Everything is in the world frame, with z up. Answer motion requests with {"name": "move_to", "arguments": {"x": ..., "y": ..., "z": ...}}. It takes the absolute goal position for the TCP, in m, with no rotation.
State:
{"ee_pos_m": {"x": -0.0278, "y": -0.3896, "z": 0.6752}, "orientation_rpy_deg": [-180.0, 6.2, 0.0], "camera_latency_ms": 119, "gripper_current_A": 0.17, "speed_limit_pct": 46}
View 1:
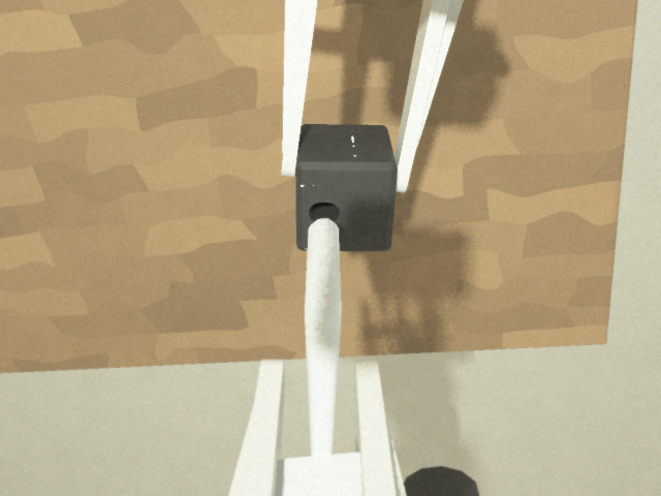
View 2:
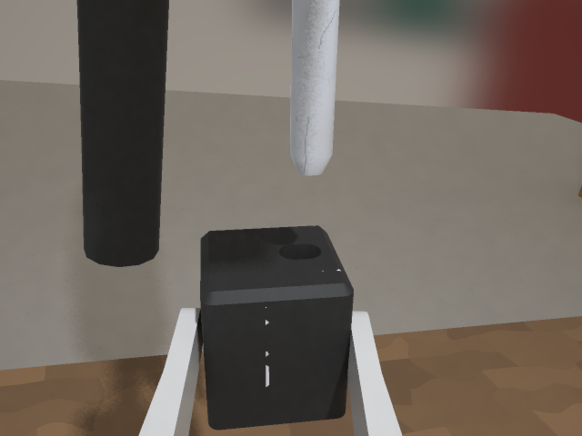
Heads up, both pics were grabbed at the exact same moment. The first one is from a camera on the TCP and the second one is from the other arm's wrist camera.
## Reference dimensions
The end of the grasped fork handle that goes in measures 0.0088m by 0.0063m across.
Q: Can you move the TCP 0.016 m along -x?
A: {"name": "move_to", "arguments": {"x": -0.0438, "y": -0.3896, "z": 0.6752}}
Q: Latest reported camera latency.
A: 119 ms
